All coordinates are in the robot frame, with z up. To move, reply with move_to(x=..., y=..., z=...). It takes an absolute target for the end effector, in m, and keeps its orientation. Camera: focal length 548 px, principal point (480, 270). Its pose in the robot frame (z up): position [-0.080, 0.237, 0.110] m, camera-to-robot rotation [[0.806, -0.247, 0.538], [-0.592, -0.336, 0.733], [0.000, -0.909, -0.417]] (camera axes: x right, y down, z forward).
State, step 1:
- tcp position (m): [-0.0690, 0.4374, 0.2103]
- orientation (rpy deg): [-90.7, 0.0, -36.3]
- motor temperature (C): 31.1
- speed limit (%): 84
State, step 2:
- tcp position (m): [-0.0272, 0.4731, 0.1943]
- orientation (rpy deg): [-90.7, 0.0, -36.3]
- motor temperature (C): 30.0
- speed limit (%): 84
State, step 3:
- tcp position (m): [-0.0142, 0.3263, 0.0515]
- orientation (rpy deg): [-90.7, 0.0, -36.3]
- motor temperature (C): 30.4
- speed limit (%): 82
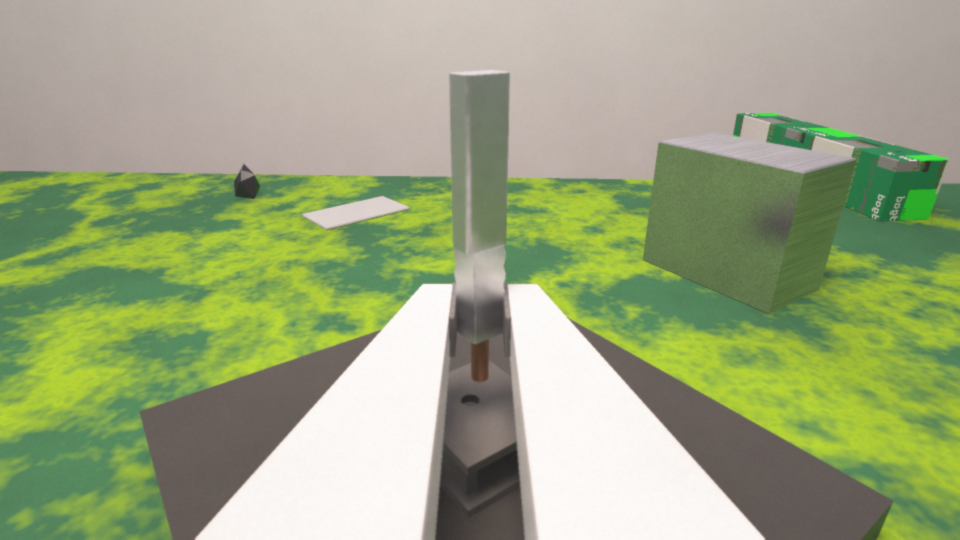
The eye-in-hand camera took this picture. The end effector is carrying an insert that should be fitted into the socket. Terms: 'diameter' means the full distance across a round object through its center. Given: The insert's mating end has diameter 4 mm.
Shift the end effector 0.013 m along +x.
move_to(x=-0.0012, y=0.3263, z=0.0515)
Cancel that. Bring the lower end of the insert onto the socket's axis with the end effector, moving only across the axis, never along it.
move_to(x=-0.0142, y=0.3302, z=0.0515)
